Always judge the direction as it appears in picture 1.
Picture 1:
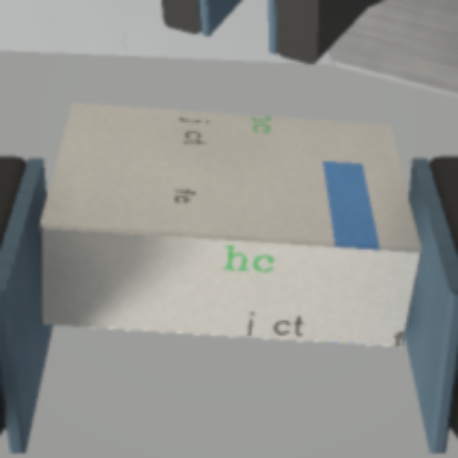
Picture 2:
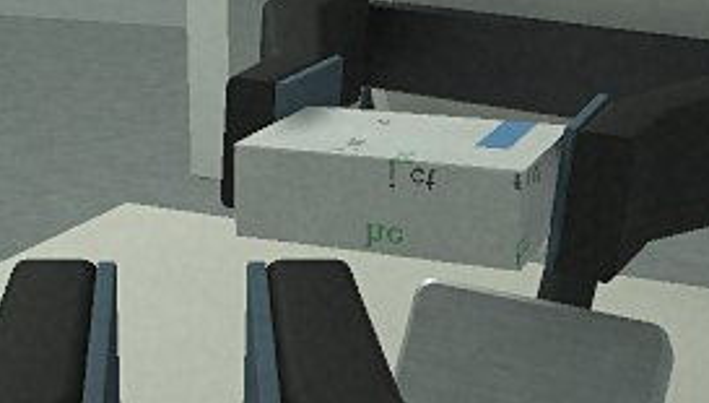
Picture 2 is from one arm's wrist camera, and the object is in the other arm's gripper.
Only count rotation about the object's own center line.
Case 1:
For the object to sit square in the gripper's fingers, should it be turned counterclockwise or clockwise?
Counterclockwise
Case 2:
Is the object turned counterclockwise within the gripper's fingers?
No
